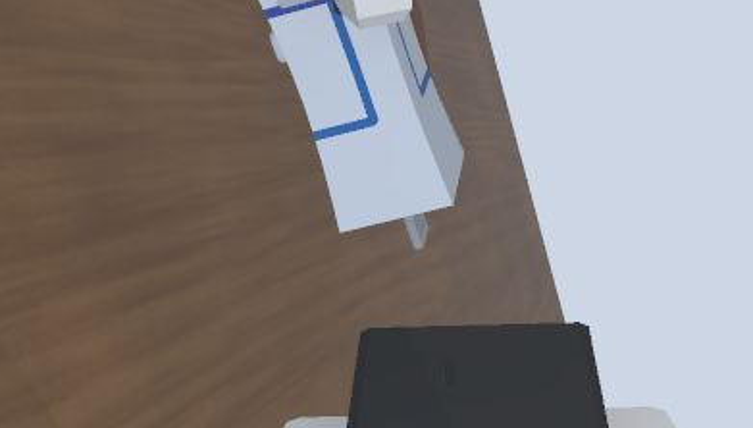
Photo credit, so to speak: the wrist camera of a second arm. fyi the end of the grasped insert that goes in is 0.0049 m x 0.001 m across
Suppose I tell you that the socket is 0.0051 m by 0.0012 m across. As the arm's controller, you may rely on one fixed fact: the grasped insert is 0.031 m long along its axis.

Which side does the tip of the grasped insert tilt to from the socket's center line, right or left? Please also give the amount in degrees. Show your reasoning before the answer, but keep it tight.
Tip at (421, 238)
20 mm back along its center line: (349, 32)
If it were straight, that would be at (411, 24)
The difference has a component of 62.6 px left
At about 11.86 px/mm, that's 62.6 / 11.86 = 5.3 mm
Its rear end leans asin(5.3 / 20) = 15° that way, so its tip points right
So: Right, 15°
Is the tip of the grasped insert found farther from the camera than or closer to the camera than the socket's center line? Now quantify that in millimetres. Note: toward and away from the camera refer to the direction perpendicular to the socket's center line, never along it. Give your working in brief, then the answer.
Tip at (421, 238), socket at (448, 373)
Gap along the axis ≈ 15.4 mm
Pushed straight in, it lands at (428, 379)
Its miss has a component of 5.4 px closer to the camera
Scale that way ≈ 5.29 px/mm
Offset = 5.4 / 5.29 = 1.0 mm
So: Closer, 1.0 mm
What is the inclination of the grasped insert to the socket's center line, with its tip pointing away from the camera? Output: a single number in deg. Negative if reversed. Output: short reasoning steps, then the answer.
If it were straight, the grasped insert would be seen about 65° from end-on
It's seen about 68° from end-on
Its rear end leans 68 - 65 = 3° farther from the camera, so its tip points closer to the camera
So: -3
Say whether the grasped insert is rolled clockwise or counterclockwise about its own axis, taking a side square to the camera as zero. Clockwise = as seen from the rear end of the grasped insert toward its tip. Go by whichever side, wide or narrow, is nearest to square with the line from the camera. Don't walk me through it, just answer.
Clockwise
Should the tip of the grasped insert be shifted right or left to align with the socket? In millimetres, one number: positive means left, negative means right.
-2.0
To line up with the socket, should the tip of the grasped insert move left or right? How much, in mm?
Right, 2.0 mm
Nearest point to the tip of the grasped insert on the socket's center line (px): (443, 232)
